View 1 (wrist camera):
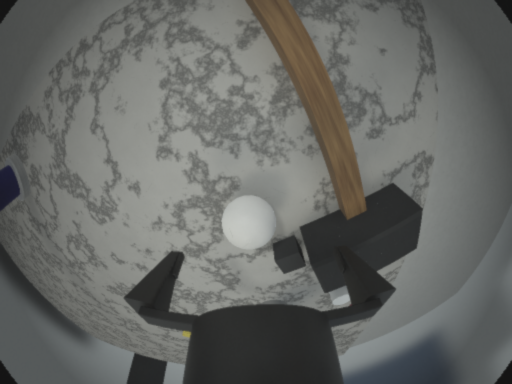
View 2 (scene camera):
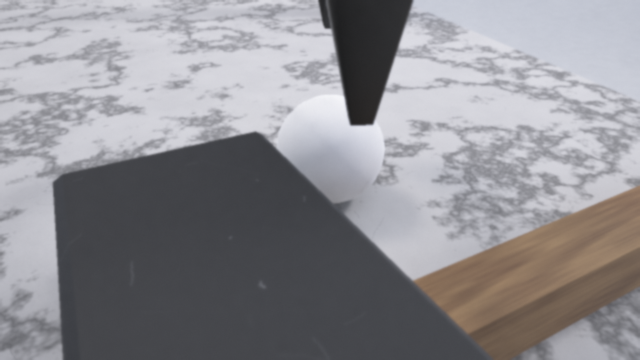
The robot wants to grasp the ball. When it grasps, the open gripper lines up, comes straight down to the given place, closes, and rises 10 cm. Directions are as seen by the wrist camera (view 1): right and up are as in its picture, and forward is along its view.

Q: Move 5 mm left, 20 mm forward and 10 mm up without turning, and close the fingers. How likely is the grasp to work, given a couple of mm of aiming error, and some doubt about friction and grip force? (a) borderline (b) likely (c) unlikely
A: c

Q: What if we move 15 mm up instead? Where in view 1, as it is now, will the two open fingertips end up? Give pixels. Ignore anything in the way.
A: [182, 233] and [334, 228]

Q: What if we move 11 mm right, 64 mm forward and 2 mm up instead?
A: [216, 233] and [319, 229]
